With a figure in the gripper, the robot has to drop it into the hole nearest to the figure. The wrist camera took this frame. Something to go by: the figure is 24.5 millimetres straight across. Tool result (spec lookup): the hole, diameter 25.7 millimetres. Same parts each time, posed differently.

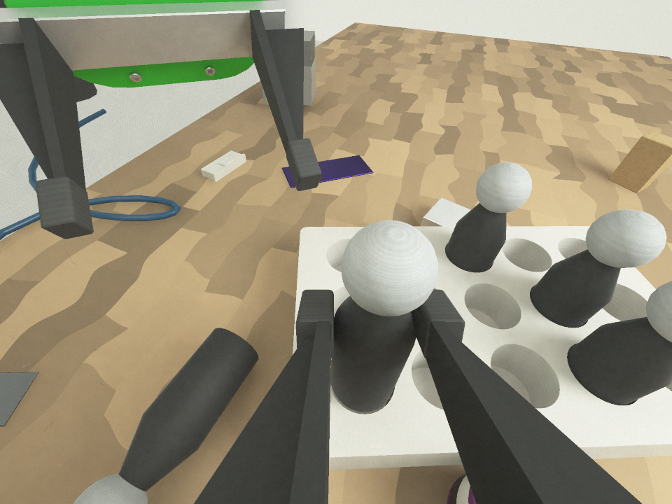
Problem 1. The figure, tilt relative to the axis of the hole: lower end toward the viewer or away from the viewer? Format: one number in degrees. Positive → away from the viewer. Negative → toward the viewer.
0
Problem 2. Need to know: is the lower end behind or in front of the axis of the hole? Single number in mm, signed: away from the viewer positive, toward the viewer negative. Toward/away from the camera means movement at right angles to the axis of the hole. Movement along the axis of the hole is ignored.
0
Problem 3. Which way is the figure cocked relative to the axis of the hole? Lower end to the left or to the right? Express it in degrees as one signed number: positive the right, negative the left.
0
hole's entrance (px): [362, 378]
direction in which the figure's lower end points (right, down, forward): [-0.03, 0.69, 0.72]

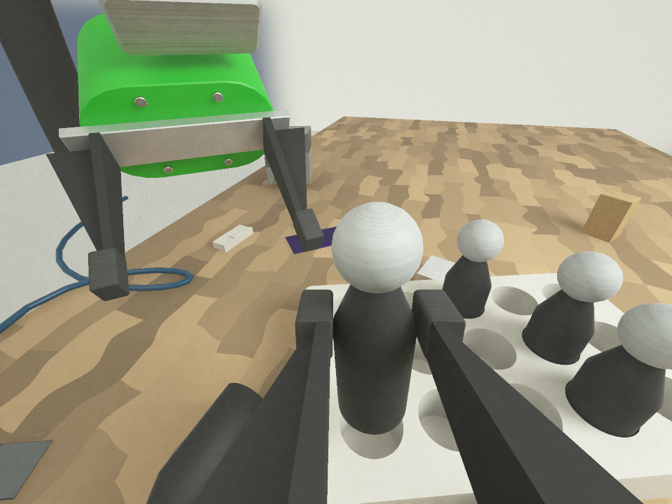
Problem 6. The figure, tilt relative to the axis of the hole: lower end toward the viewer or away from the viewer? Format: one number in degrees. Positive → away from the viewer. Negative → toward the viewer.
1
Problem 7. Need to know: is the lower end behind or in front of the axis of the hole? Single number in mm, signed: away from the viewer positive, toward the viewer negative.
-2
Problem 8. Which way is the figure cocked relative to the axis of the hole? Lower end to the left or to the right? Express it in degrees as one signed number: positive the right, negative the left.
2
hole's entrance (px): [371, 423]
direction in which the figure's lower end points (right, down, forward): [0.05, 0.83, 0.55]

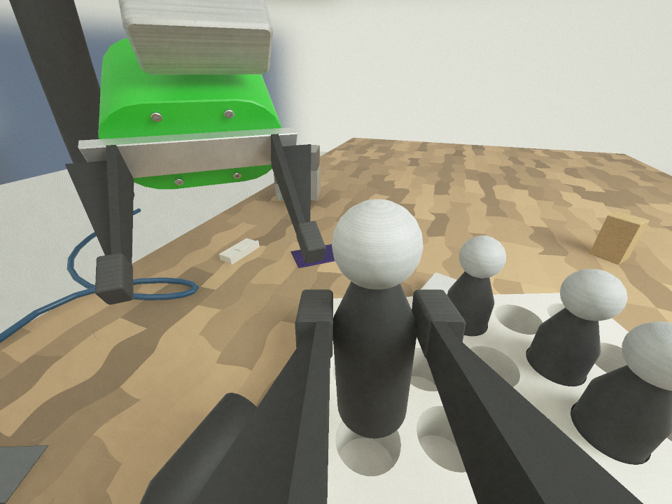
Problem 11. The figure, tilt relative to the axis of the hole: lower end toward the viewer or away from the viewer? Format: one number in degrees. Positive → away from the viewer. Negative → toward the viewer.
2
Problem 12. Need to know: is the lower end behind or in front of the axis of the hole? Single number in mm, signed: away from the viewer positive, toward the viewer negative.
0
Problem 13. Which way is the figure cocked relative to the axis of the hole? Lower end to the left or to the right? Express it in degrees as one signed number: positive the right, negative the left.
2
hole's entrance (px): [367, 439]
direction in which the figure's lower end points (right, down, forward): [0.04, 0.85, 0.52]

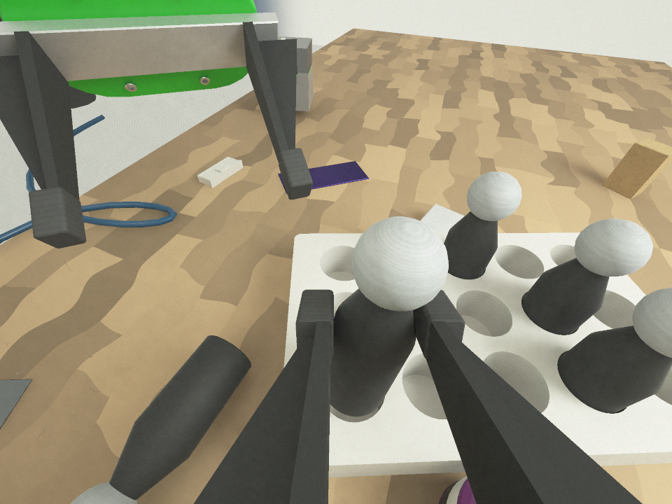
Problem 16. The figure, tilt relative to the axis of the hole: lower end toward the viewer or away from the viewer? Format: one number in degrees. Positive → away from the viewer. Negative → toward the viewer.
-3
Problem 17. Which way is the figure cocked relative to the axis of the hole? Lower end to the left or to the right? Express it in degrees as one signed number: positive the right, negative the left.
-5
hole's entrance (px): [352, 386]
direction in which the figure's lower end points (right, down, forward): [-0.12, 0.72, 0.69]

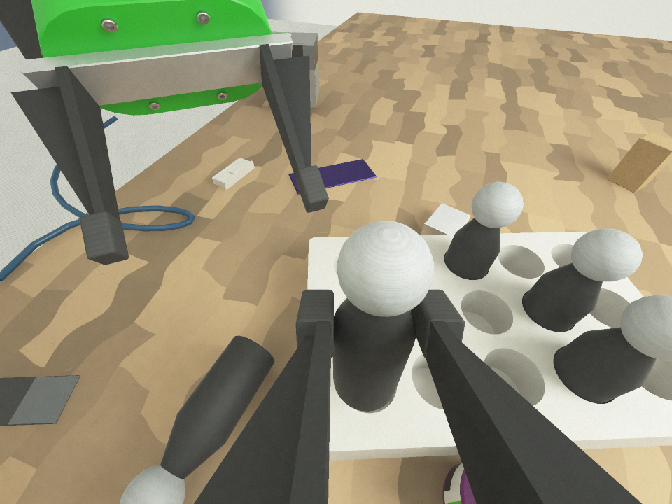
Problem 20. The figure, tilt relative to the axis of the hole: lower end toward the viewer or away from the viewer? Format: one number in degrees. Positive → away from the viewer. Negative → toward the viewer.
-2
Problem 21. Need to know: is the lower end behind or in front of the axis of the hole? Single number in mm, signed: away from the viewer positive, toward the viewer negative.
-5
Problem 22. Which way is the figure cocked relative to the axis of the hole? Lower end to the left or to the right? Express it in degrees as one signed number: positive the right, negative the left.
1
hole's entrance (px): [367, 381]
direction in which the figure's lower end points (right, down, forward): [0.00, 0.69, 0.73]

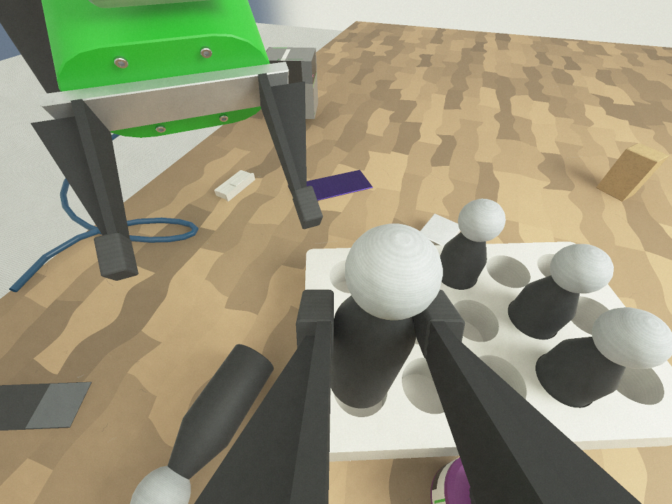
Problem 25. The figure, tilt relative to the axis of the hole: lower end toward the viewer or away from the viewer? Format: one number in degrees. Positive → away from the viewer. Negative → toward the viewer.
-1
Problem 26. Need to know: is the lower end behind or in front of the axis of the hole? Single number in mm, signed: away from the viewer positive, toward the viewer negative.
-5
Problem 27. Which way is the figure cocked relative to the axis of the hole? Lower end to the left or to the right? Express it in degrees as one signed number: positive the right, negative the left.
-3
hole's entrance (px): [360, 386]
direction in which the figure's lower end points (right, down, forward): [-0.06, 0.66, 0.75]

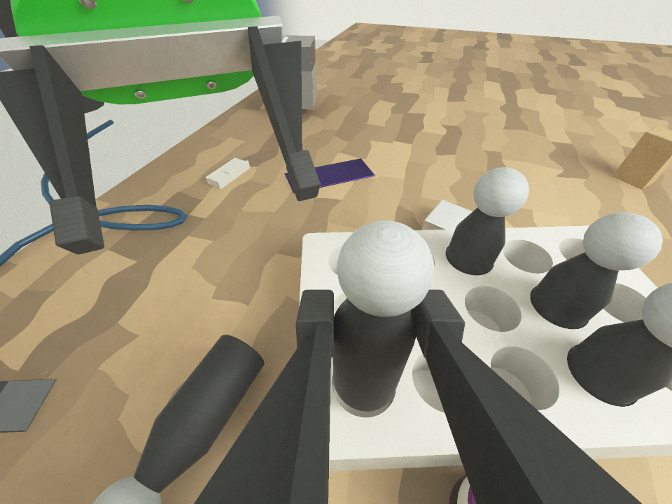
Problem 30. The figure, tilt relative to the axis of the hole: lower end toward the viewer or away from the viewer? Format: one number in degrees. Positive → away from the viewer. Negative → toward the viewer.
0
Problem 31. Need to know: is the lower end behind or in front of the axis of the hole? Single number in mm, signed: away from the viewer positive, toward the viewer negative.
0
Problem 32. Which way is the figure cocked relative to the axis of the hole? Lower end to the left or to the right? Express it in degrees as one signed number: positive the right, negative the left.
0
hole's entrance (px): [363, 382]
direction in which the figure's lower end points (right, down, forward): [0.00, 0.69, 0.73]

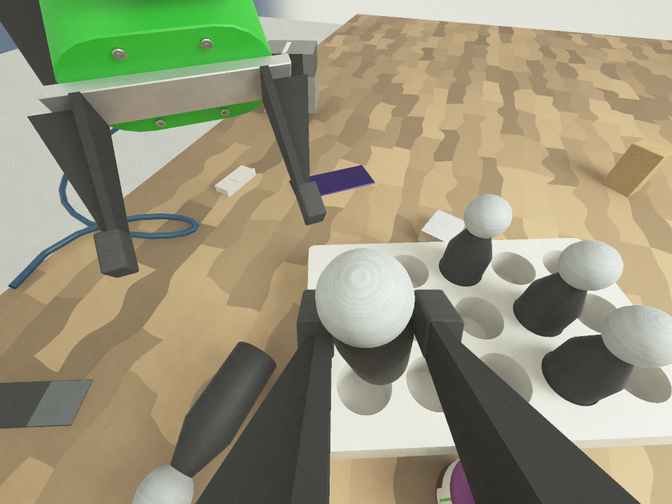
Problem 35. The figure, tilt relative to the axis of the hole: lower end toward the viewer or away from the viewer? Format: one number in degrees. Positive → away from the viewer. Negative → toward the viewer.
14
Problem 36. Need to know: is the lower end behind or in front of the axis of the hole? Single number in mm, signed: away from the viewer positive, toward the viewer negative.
6
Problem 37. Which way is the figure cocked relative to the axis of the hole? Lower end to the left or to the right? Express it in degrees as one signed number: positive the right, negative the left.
6
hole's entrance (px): [364, 384]
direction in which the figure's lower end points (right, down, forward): [0.17, 0.48, 0.86]
